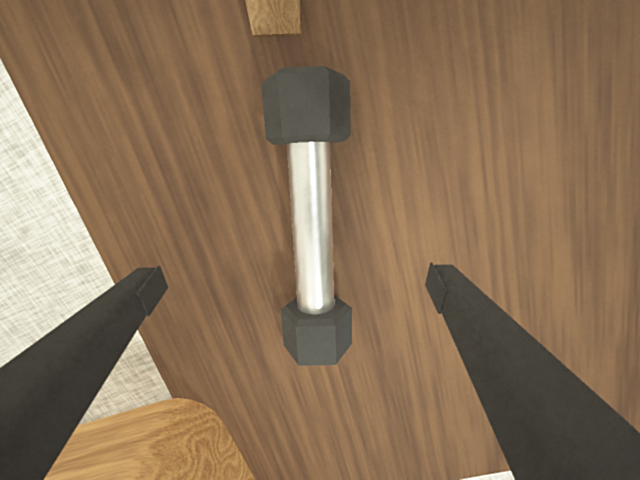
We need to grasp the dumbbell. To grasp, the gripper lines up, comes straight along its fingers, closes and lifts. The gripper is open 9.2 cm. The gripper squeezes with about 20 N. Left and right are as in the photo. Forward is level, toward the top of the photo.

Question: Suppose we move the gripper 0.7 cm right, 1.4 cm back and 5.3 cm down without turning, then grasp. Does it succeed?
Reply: No
